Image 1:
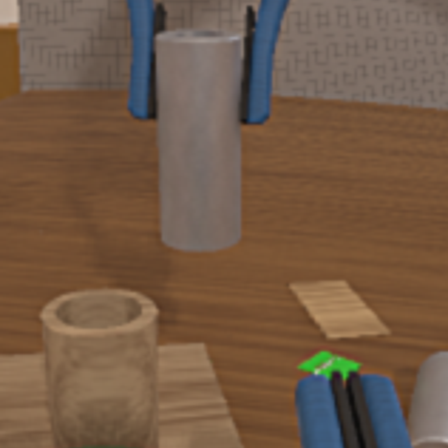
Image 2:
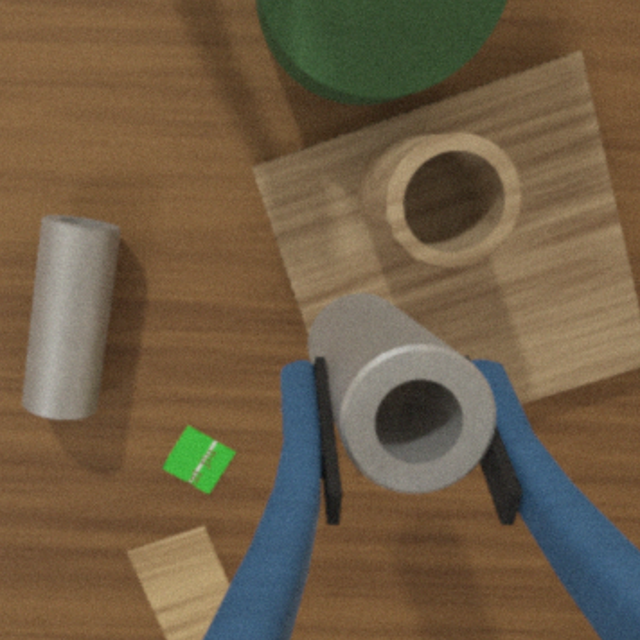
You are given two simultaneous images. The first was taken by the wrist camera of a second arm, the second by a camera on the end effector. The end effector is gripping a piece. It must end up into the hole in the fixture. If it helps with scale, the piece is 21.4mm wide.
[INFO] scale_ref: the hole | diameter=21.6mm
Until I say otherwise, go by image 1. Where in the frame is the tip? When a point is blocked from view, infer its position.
(200, 235)
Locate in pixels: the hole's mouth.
(98, 310)
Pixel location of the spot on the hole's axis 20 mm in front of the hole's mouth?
(95, 233)
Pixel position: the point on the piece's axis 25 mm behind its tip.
(199, 146)
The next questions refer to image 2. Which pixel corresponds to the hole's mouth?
(454, 202)
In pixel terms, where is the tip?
(359, 344)
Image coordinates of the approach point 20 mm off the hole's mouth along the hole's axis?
(482, 209)
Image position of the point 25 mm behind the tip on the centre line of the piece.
(380, 372)
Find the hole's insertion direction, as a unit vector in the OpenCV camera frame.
[0.02, -0.25, 0.97]
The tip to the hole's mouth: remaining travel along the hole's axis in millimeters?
11.1 mm
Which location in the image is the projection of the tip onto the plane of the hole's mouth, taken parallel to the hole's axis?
(352, 331)
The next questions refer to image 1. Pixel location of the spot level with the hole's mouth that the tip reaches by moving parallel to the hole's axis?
(200, 274)
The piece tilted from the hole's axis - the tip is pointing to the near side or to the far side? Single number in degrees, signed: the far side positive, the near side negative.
3
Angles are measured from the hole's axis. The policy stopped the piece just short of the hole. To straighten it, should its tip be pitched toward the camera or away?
Its tip should be pitched toward the camera.
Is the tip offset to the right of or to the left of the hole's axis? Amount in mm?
26.4 mm right
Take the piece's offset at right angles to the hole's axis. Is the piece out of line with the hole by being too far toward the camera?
No
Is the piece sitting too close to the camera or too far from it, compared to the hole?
Too far
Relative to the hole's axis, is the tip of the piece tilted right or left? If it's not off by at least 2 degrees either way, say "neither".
neither
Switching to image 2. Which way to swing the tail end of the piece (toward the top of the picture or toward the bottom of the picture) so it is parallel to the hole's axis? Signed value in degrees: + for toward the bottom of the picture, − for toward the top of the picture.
4
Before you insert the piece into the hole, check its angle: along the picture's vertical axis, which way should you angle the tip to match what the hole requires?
Up
